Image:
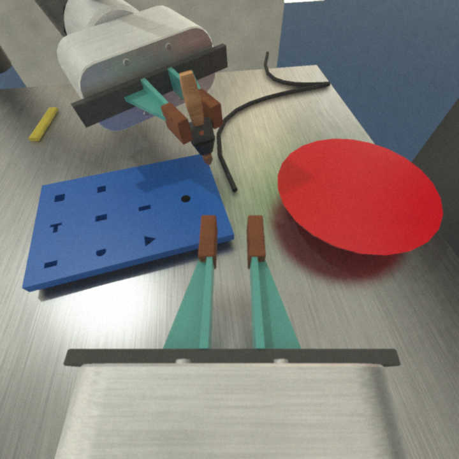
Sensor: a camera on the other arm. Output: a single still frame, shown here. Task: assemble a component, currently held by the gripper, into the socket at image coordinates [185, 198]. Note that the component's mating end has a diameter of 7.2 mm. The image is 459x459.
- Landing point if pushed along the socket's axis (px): (211, 183)
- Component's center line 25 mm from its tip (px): (202, 138)
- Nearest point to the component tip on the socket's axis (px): (180, 179)

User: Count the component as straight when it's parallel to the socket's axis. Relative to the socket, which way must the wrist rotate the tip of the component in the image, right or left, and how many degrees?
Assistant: Left, 6 degrees

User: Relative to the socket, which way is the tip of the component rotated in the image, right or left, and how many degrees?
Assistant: Right, 6 degrees
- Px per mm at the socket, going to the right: 1.2

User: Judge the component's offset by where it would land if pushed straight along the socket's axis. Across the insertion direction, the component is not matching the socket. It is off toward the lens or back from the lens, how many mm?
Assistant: Back from the lens, 12.9 mm.
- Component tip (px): (209, 163)
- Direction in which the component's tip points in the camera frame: [0.11, 0.51, 0.85]

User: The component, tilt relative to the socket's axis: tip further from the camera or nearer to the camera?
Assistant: Further
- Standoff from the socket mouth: 22.7 mm
